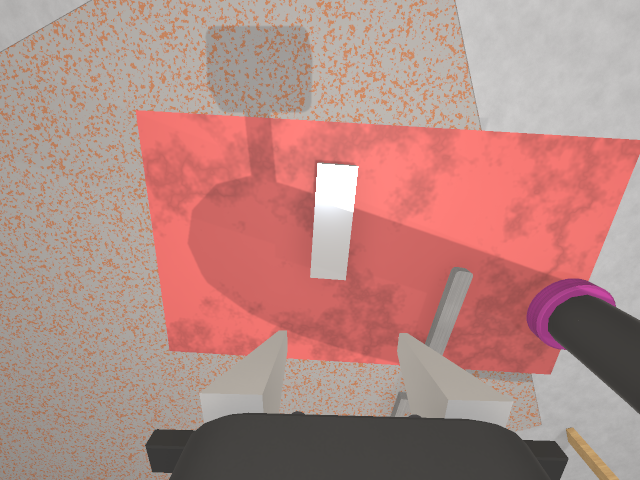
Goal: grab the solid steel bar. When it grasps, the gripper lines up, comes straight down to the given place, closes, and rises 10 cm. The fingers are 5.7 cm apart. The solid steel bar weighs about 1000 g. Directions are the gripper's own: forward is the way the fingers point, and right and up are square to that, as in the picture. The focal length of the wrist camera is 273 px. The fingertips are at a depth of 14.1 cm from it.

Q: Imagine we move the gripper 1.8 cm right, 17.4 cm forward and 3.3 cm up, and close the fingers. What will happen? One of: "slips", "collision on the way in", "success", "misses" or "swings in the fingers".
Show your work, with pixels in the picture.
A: Open fingertips: (325, 208) and (378, 209)
Their height above the table: 1.3 cm
Way in: a finger hits the solid steel bar at (325, 215).
Answer: collision on the way in

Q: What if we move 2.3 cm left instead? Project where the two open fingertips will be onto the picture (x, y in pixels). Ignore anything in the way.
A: (242, 338) and (352, 340)

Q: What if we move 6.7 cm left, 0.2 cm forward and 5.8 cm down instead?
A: (177, 416) and (273, 419)

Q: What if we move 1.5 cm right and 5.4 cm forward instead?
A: (319, 289) and (400, 291)

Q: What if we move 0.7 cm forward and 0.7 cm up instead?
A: (288, 320) and (395, 322)
